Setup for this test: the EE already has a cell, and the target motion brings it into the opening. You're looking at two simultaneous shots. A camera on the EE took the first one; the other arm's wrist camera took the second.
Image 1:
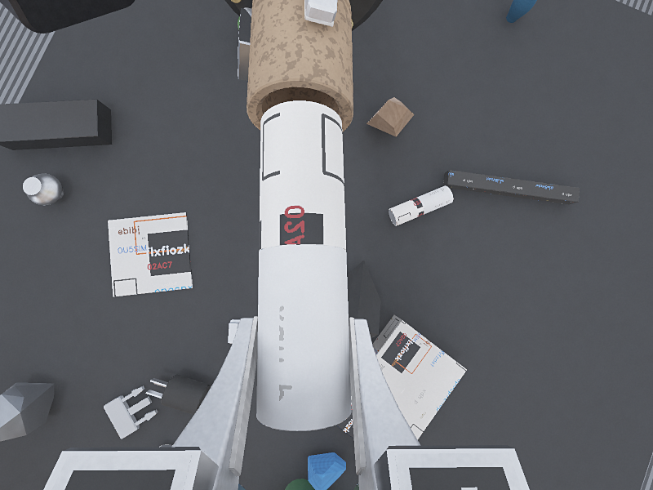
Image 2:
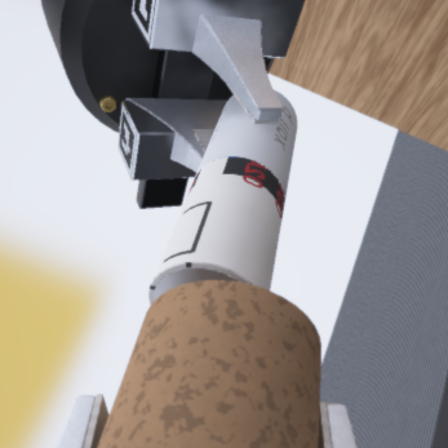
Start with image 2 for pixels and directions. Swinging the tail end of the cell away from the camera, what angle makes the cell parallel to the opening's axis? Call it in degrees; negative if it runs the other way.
-1

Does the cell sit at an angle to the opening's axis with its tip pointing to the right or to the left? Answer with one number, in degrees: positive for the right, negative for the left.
-1

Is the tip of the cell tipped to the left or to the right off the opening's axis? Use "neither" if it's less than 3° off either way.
neither

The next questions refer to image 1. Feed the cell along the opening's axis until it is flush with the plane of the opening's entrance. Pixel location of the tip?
(302, 105)

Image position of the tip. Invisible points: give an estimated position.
(301, 124)

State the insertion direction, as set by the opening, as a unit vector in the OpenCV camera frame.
[0.00, -0.98, 0.20]

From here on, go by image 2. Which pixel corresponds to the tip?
(206, 308)

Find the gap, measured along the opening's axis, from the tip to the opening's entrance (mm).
5.7

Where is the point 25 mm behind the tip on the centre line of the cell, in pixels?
(230, 222)

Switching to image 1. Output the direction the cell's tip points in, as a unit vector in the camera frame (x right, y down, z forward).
[-0.02, -0.99, 0.17]

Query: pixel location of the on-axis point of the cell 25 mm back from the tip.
(302, 217)

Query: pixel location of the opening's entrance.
(300, 117)

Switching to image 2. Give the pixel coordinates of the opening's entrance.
(231, 341)

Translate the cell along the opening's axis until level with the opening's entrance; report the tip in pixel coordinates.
(199, 334)

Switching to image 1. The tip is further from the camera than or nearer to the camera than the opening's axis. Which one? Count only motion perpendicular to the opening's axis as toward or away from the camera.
nearer

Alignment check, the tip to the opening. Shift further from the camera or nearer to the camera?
further
